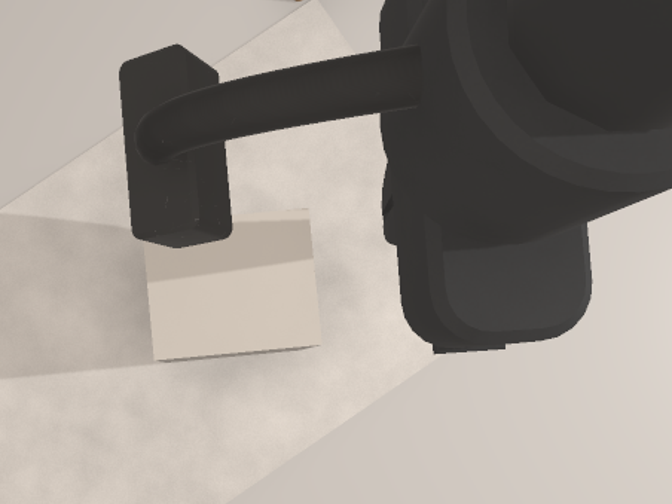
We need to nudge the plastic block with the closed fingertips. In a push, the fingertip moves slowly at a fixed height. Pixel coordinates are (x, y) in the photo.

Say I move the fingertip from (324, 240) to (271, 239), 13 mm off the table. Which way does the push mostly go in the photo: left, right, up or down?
left

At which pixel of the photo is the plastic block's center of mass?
(229, 293)

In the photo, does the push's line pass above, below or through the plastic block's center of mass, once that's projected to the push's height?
Above it

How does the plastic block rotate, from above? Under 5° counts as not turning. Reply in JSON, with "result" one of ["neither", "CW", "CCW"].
{"result": "CCW"}
